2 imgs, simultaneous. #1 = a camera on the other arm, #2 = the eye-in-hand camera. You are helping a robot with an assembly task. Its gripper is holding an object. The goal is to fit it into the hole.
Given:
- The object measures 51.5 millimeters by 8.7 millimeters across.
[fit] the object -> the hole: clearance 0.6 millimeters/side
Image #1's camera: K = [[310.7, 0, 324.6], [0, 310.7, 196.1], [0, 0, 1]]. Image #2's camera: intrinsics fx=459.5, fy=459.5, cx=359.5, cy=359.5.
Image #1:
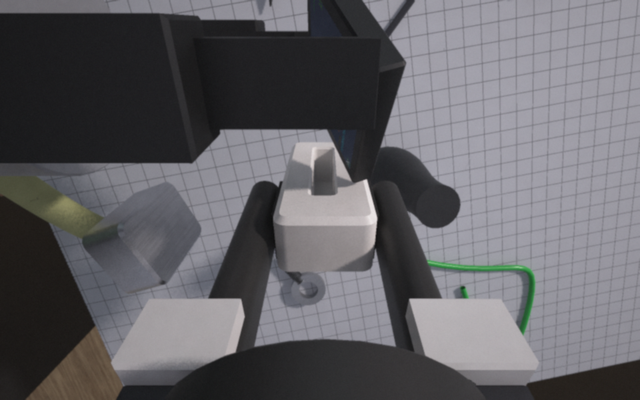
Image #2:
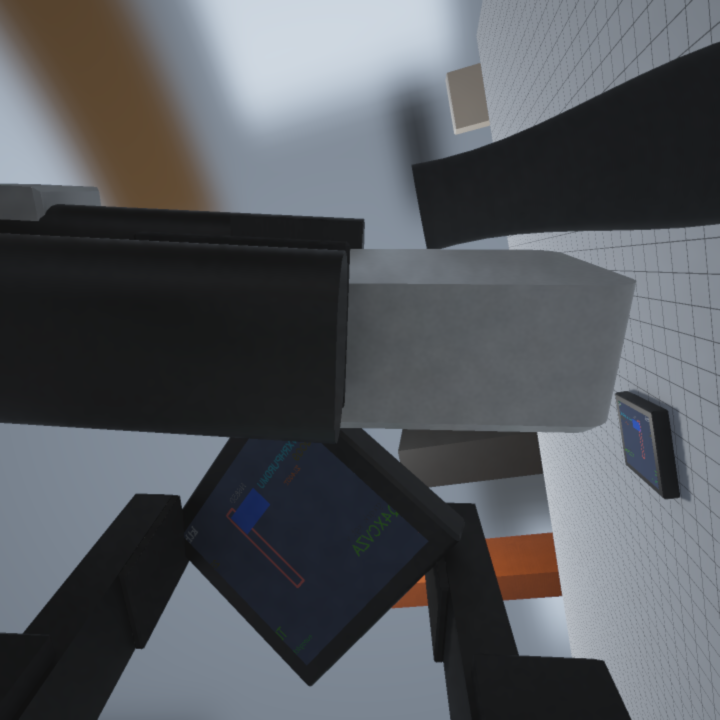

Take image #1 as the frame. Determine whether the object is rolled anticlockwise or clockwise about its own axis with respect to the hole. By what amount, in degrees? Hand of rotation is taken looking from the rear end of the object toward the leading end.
anticlockwise, 21°
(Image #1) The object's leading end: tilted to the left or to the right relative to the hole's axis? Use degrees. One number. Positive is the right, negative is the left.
-2
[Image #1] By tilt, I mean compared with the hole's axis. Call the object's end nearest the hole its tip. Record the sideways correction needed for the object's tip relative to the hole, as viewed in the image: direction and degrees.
Right, 2°
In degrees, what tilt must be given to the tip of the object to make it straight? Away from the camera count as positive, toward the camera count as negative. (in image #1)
-34°
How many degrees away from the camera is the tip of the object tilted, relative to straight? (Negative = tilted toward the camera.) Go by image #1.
34°
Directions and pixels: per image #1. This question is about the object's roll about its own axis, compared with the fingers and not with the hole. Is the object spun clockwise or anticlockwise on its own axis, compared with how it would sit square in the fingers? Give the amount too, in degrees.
anticlockwise, 22°
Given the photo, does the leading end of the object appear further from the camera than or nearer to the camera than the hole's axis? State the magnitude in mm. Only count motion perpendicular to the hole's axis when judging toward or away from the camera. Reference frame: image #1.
0 mm
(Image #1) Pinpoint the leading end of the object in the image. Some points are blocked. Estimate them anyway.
[338, 133]
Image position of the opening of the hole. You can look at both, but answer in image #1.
[323, 167]
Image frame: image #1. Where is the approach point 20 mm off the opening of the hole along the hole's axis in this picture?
[323, 124]
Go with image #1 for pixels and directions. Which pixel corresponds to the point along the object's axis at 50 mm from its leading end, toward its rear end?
[348, 25]
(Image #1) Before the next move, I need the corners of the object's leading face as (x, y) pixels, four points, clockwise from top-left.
[311, 95], [325, 91], [369, 177], [353, 182]
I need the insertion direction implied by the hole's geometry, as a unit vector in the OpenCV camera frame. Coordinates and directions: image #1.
[0.00, 0.87, 0.48]
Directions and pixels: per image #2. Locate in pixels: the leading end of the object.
[369, 444]
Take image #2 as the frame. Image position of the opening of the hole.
[370, 388]
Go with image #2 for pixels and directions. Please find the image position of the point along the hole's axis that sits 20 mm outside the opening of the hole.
[369, 478]
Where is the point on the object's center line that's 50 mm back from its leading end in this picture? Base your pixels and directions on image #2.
[255, 583]
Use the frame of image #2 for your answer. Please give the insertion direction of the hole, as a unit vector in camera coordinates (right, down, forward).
[0.00, -0.94, -0.35]
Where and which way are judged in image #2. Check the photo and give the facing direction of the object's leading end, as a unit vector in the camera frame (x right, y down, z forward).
[0.56, -0.76, -0.34]
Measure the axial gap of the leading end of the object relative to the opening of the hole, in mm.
16 mm
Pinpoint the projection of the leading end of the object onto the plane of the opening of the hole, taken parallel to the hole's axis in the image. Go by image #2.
[369, 374]
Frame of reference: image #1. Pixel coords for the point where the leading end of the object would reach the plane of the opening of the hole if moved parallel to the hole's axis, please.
[337, 167]
